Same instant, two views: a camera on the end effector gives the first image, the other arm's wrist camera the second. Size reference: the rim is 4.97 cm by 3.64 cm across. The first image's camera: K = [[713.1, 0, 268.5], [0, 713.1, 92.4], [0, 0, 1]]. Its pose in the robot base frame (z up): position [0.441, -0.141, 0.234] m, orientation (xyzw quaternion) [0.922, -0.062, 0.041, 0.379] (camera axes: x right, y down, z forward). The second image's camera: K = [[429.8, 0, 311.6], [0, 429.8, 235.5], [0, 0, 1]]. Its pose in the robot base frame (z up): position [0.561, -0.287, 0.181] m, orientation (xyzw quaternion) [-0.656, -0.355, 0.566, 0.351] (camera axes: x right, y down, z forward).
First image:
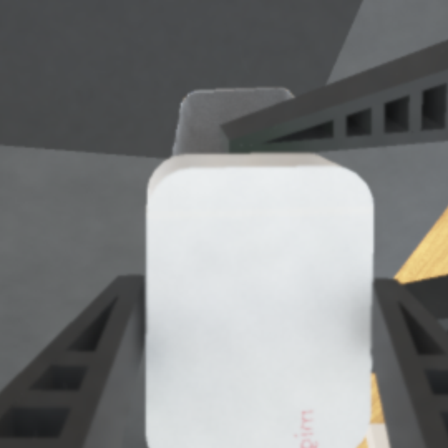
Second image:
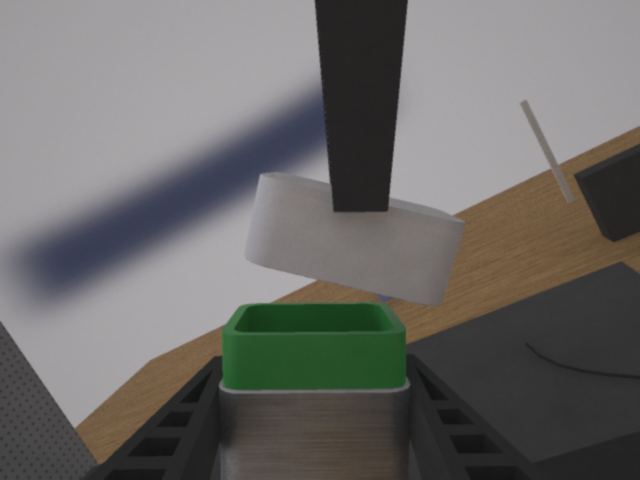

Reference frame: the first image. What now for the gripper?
Swing the held cover's back end 7° to the left and 13° away from the viewer, pivoting on its leading end. Turn it 4° anticlockwise, as seen from its back end. Shift the held cover 1.1 mm to the right and 8.7 mm away from the viewer. Then push it straight on.

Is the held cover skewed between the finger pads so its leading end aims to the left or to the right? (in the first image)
Left
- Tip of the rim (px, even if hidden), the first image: (250, 282)
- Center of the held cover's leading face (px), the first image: (245, 282)
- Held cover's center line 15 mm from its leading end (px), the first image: (256, 304)
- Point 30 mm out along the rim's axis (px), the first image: (256, 361)
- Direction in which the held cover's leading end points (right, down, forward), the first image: [-0.17, -0.03, 0.99]
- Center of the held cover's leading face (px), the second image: (342, 266)
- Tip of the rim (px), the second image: (313, 316)
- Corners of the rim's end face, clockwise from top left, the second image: (241, 303), (386, 302), (410, 333), (217, 335)
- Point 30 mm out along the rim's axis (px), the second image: (312, 216)
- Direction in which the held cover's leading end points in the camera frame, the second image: [-0.22, 0.96, 0.18]
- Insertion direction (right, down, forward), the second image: [0.01, 1.00, 0.07]
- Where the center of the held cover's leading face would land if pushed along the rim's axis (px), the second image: (342, 314)
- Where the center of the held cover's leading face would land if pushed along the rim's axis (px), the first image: (243, 249)
